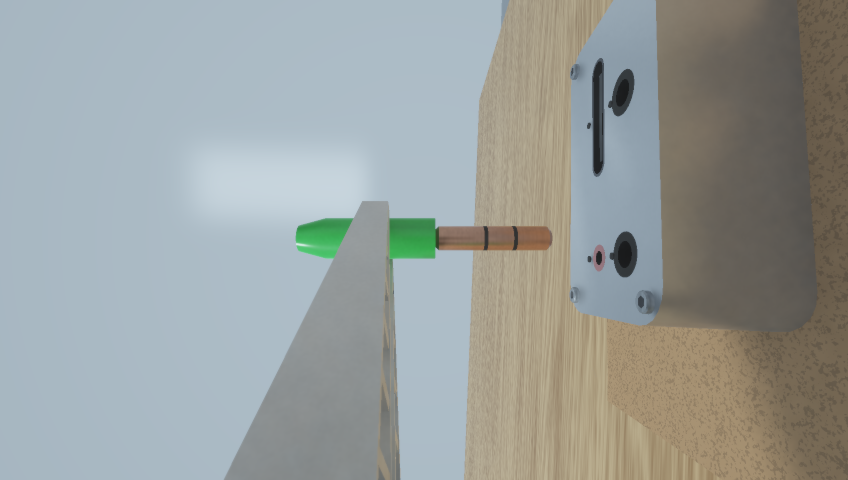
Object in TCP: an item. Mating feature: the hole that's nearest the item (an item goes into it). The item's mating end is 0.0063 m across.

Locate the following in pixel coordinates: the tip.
(549, 238)

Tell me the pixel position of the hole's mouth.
(624, 254)

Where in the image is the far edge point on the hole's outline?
(618, 253)

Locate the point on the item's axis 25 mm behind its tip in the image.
(454, 238)

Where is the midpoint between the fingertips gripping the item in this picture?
(378, 223)

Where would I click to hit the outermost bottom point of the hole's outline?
(624, 268)

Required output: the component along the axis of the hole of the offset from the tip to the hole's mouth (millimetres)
17.9

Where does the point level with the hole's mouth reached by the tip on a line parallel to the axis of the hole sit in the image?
(618, 241)

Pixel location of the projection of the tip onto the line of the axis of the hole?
(553, 251)

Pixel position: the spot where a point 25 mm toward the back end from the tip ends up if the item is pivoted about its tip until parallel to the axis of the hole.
(454, 234)

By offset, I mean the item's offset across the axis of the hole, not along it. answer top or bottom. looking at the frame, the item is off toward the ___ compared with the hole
top

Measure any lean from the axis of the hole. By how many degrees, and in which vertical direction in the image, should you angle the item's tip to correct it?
2° down

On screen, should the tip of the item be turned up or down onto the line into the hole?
down

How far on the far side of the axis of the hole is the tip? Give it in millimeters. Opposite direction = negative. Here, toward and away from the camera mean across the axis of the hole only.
3.4

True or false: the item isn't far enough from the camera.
False

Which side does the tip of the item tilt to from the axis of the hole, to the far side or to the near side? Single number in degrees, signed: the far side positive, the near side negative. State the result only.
2
